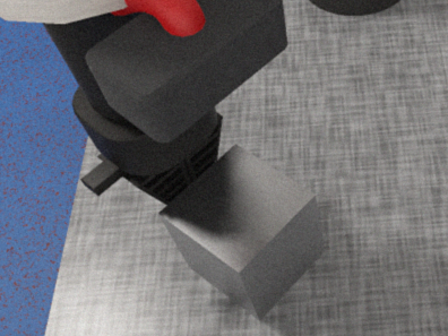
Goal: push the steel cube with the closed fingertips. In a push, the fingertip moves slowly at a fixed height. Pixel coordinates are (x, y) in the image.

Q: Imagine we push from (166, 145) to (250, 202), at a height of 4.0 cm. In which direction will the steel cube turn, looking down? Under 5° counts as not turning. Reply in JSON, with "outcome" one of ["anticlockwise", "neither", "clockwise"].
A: {"outcome": "clockwise"}
